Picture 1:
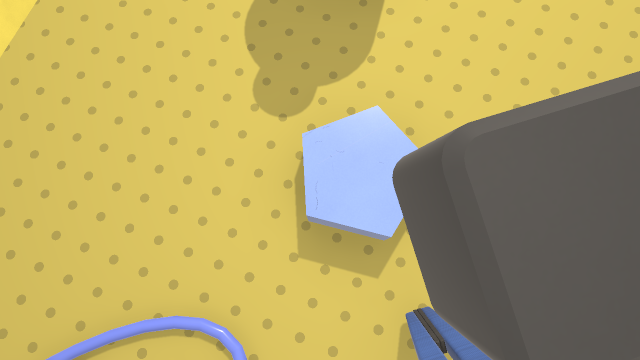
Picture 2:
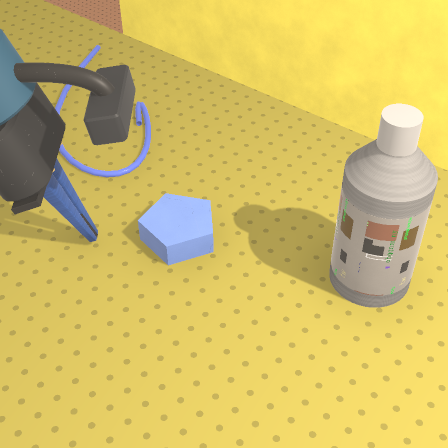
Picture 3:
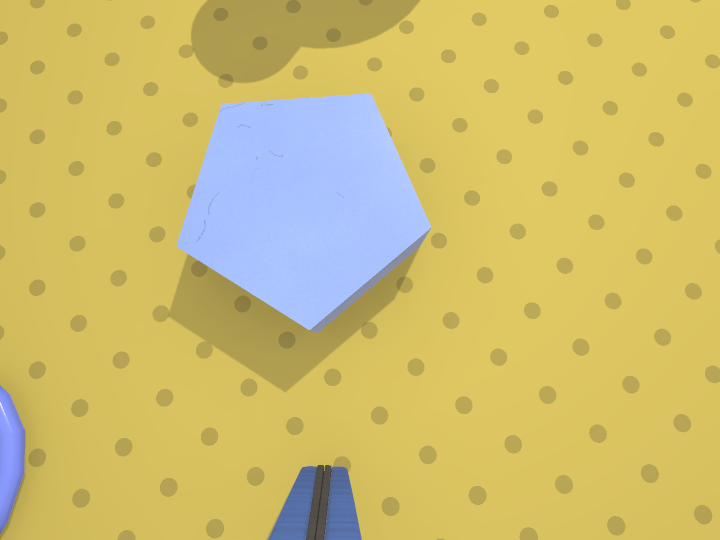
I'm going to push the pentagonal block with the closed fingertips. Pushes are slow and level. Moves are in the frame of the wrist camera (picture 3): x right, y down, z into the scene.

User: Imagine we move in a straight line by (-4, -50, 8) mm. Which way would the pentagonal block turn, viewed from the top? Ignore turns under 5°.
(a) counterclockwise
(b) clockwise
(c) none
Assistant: c

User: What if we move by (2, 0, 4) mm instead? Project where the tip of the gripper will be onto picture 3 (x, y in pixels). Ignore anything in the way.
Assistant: (331, 468)
